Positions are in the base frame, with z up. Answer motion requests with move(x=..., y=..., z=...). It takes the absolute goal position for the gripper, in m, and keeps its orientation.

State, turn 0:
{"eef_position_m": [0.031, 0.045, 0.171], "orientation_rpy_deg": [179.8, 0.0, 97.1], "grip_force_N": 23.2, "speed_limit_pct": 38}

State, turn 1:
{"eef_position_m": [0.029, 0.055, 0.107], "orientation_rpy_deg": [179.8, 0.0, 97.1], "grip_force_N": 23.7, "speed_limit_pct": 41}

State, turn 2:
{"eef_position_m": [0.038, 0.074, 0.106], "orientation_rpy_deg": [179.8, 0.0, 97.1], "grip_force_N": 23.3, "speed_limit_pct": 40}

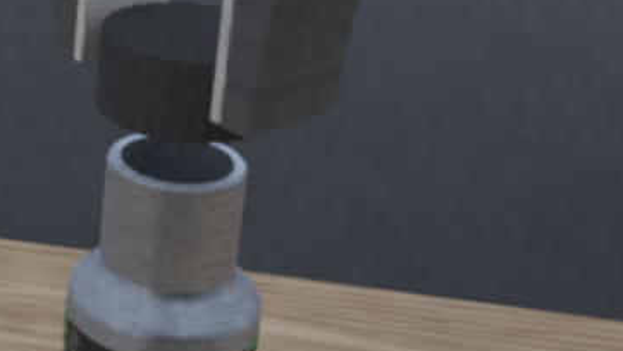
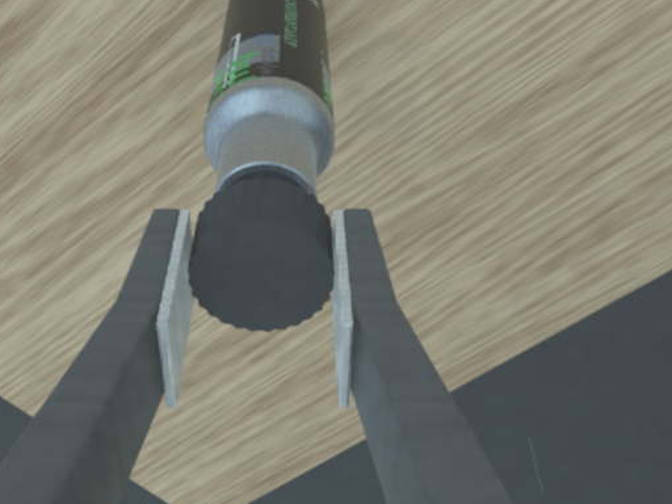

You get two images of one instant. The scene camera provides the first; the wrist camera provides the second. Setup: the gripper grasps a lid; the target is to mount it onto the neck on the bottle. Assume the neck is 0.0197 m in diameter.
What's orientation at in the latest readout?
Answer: [179.8, 0.0, 97.1]
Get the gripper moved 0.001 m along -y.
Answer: move(x=0.038, y=0.073, z=0.106)
